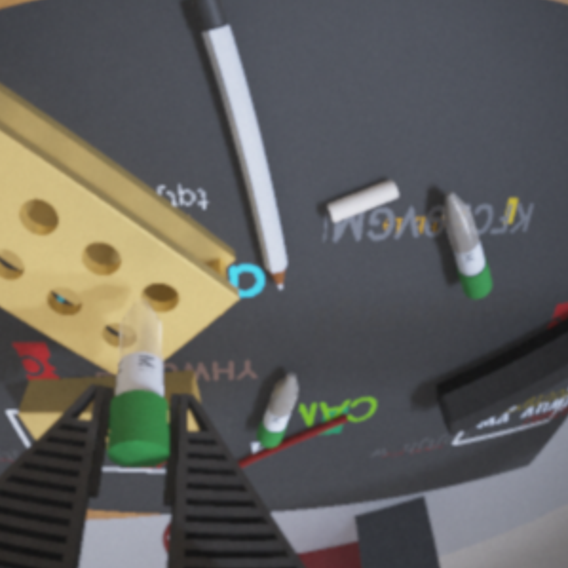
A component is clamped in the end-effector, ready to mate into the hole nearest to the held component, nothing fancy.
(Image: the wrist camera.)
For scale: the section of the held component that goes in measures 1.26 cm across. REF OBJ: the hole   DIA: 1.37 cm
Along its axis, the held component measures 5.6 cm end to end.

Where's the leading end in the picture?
(141, 301)
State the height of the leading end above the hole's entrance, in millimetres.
8
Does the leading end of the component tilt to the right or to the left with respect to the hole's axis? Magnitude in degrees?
6° left
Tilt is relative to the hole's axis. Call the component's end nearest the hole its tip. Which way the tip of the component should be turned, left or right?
It should be turned to the right.
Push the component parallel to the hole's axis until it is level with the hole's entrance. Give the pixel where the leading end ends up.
(143, 285)
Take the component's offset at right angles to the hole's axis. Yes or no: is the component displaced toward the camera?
Yes
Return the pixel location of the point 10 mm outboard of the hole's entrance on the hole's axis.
(157, 317)
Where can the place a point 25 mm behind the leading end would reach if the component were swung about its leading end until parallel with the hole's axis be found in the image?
(131, 356)
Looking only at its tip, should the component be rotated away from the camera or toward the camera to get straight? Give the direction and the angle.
Away from the camera, 2°
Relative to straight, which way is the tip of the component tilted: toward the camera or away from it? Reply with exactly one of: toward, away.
toward
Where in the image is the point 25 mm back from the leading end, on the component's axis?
(140, 359)
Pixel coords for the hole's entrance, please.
(159, 298)
